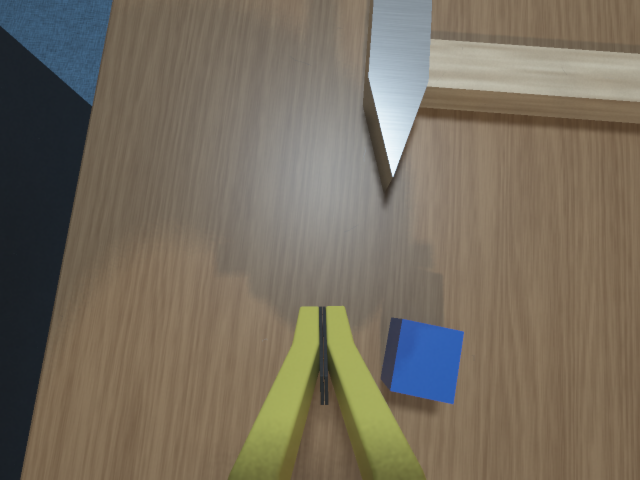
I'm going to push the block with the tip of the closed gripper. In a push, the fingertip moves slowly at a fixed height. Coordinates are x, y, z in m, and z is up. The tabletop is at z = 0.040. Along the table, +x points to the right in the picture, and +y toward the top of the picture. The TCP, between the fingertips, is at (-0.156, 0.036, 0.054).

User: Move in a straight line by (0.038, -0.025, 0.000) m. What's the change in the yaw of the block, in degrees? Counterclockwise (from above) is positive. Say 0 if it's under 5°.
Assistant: 39

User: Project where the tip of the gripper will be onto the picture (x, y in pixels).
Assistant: (417, 382)

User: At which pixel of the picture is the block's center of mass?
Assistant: (419, 356)
